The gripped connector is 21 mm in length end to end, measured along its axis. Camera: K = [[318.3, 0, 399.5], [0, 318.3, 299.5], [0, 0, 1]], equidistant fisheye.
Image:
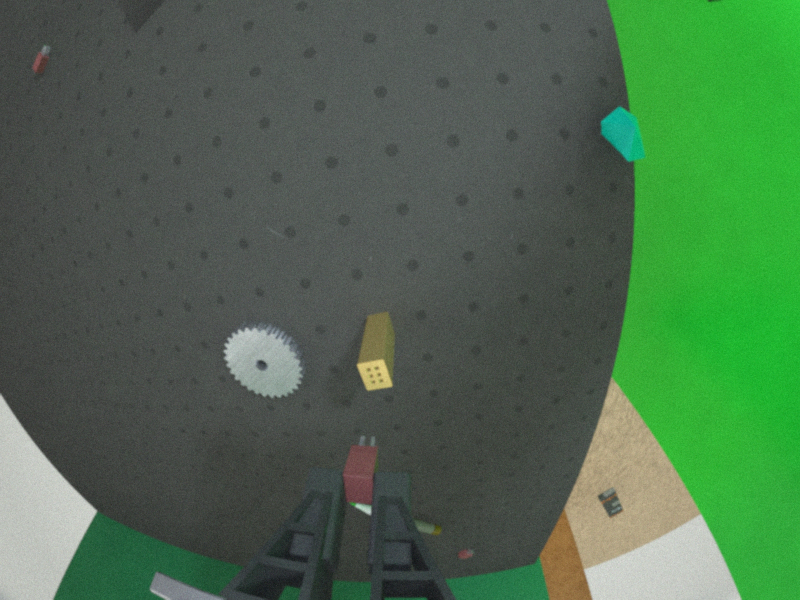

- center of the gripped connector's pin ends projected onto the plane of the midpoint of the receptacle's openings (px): [376, 375]
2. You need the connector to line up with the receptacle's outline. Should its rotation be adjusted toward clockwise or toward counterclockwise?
It should be adjusted toward counterclockwise.
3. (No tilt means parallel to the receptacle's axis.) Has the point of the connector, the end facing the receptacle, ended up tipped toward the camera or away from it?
Away from it
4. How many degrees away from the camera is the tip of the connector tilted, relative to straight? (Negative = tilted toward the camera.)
13°
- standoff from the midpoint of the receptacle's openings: 37.9 mm
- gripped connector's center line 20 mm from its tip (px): [359, 487]
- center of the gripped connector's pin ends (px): [368, 445]
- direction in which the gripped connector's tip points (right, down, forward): [0.05, -0.21, 0.98]
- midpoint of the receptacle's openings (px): [375, 375]
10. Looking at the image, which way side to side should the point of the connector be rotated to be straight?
Left
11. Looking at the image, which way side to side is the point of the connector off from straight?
Right
